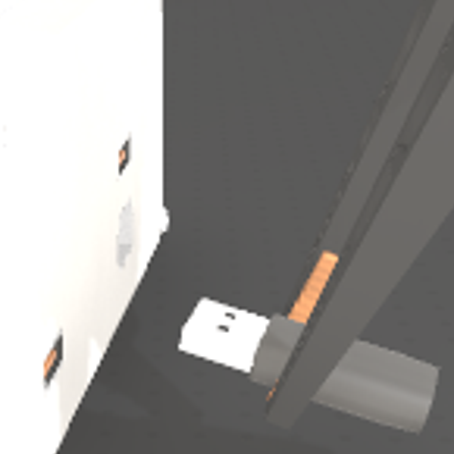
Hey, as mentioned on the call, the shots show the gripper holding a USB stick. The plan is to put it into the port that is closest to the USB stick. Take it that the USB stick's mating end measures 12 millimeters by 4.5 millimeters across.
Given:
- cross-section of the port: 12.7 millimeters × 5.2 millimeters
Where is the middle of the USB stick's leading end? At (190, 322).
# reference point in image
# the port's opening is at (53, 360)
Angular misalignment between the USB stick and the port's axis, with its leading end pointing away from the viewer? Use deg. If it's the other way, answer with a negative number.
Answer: -1
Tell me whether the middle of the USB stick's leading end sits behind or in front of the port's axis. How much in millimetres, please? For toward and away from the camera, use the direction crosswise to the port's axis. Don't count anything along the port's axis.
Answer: Unclear from this view: somewhere between 5.0 mm in front and 5.0 mm behind. I'd look again from closer, or from another side.
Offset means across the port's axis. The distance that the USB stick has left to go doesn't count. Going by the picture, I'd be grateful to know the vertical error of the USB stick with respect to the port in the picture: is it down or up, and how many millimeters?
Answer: Up, 7.8 mm
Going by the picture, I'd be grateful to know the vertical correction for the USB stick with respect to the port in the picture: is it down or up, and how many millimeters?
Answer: Down, 7.8 mm
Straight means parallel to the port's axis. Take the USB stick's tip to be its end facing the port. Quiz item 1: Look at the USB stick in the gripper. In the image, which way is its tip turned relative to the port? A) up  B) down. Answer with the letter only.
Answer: A
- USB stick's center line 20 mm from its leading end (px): (309, 361)
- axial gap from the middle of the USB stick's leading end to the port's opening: 22.2 mm
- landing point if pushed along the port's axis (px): (59, 315)
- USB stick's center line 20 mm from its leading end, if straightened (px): (315, 330)
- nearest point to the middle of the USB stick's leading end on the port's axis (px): (185, 370)
